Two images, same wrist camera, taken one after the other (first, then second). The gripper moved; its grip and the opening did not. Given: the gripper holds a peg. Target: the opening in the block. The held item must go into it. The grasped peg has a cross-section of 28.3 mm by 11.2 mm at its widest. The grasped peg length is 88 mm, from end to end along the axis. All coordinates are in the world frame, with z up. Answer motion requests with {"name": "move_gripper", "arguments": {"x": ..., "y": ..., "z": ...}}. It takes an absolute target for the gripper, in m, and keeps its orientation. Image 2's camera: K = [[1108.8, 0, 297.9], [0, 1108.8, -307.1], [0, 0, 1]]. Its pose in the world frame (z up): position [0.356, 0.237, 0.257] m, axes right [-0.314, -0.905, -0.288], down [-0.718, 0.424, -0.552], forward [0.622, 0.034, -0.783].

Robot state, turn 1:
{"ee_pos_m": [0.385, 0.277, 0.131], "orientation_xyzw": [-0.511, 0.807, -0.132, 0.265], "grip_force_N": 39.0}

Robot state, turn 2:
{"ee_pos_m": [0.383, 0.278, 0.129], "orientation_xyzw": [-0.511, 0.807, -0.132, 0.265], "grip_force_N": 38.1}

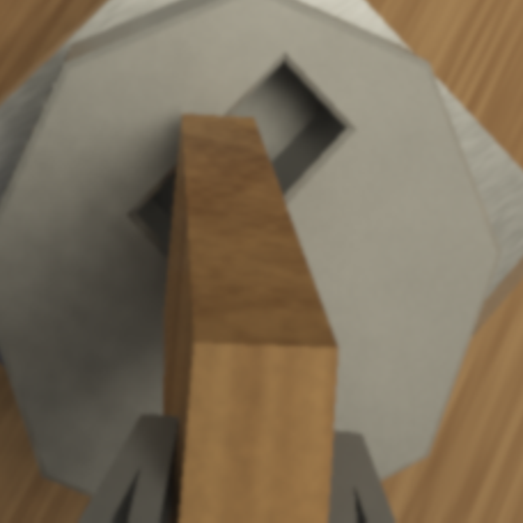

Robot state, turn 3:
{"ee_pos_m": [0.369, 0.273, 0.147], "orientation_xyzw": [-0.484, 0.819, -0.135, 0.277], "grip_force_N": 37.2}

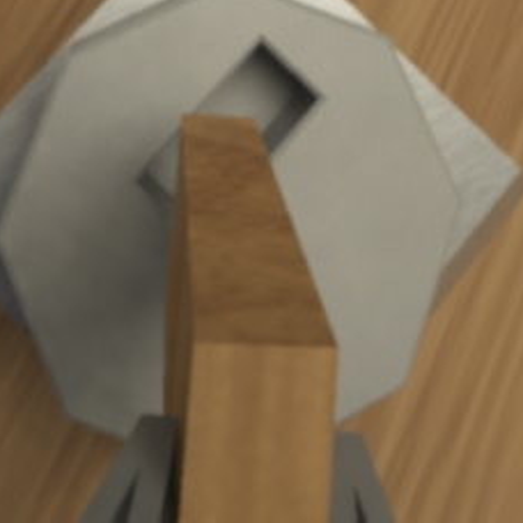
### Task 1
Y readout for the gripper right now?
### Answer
0.273 m
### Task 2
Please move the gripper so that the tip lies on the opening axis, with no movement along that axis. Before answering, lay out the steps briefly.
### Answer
Now at [0.369, 0.273, 0.147]
Move by [0.003, -0.007, 0.000]
x: 0.369 + 0.003 = 0.372
y: 0.273 - 0.007 = 0.266
z: 0.147 + 0.000 = 0.147
Answer: {"name": "move_gripper", "arguments": {"x": 0.372, "y": 0.266, "z": 0.147}}
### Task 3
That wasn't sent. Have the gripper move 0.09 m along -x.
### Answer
{"name": "move_gripper", "arguments": {"x": 0.279, "y": 0.273, "z": 0.147}}
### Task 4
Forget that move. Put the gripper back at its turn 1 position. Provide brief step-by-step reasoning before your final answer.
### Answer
Now at [0.369, 0.273, 0.147]
Move by [0.016, 0.004, -0.016]
x: 0.369 + 0.016 = 0.385
y: 0.273 + 0.004 = 0.277
z: 0.147 - 0.016 = 0.131
Answer: {"name": "move_gripper", "arguments": {"x": 0.385, "y": 0.277, "z": 0.131}}
